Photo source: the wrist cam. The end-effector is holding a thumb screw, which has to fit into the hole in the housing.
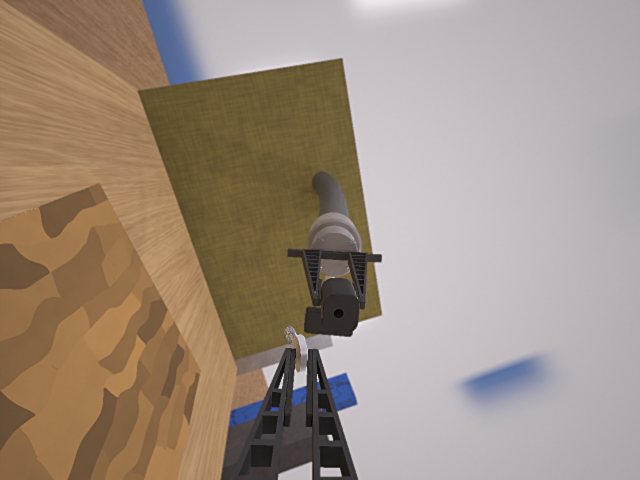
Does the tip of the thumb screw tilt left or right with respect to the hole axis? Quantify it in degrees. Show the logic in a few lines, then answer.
Tip at (289, 330)
20 mm back along its center line: (299, 352)
If it were straight, that would be at (286, 353)
The difference has a component of 13.4 px right
At about 1.97 px/mm, that's 13.4 / 1.97 = 6.8 mm
Its tail end leans asin(6.8 / 20) = 20° that way, so its tip points left
Final answer: left, 20°

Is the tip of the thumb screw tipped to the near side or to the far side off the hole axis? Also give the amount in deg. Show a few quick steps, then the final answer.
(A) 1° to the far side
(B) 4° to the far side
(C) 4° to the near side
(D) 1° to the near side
If it were straight, the thumb screw would be seen about 33° from end-on
It's seen about 37° from end-on
Its tail end leans 37 - 33 = 4° to the far side, so its tip points to the near side
Final answer: C

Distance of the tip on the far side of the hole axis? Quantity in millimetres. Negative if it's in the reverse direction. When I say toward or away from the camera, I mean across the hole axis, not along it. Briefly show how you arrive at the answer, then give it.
Tip at (289, 330), hole at (338, 313)
Gap along the axis ≈ 22.8 mm
Pushed straight in, it lands at (291, 311)
Its miss has a component of 4.0 px to the near side
Scale that way ≈ 1.36 px/mm
Offset = 4.0 / 1.36 = 2.9 mm
Final answer: -2.9

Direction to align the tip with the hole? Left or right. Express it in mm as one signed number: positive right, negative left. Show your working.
Tip at (289, 330), hole at (338, 313)
Gap along the axis ≈ 22.8 mm
Pushed straight in, it lands at (291, 311)
Its miss has a component of 46.6 px left
Scale that way ≈ 1.5 px/mm
Offset = 46.6 / 1.5 = 31.1 mm
Final answer: 31.1
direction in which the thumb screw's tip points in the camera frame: [-0.37, -0.25, 0.89]
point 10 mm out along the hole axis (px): (340, 321)
